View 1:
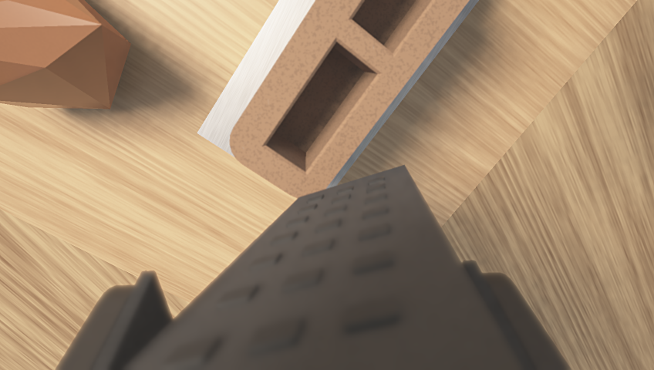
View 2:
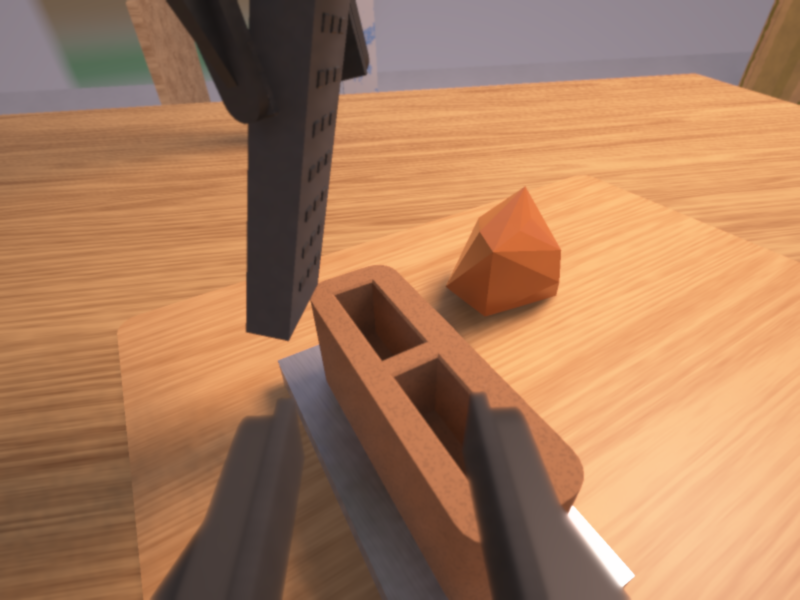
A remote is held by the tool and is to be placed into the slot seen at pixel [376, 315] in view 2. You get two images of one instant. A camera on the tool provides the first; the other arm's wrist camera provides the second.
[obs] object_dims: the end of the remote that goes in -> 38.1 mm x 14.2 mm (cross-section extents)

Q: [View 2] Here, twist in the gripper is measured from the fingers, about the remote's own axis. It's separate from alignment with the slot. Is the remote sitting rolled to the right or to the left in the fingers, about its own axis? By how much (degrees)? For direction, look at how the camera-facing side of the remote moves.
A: right, 18 deg
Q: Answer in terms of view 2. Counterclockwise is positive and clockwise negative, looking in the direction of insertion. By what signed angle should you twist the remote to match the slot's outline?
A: +35°
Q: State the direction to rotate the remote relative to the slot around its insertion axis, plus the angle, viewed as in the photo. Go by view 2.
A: counterclockwise, 35°
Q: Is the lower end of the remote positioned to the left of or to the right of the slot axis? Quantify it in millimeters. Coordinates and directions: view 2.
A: left, 31.4 mm
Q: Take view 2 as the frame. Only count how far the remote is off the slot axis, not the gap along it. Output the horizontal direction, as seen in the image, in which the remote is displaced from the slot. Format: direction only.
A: left
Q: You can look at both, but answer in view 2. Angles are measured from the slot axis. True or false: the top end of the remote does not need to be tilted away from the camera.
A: True
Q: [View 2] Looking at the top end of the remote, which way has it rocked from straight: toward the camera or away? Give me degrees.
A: Away from the camera, 4°
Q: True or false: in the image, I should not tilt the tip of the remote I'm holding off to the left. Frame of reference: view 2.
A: True
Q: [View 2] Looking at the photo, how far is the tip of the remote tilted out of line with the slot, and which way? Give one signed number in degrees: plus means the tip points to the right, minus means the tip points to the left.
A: -14°
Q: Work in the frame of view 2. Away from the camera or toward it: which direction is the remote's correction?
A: Toward the camera.
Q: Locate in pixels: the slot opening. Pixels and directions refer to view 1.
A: (320,110)
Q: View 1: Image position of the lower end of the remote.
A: (356,200)
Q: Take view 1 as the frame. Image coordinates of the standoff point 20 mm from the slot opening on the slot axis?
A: (322,120)
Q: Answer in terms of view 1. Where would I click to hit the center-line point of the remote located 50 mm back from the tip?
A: (341,254)
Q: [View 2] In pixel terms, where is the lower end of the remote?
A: (285,306)
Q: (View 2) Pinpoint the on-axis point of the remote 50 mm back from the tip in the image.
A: (295,169)
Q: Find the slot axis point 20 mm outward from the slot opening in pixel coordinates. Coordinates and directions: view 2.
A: (372,270)
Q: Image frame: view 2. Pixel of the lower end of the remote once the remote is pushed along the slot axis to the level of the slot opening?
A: (287,314)
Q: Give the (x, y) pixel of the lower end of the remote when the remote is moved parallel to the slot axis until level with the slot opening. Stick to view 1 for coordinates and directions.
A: (355,196)
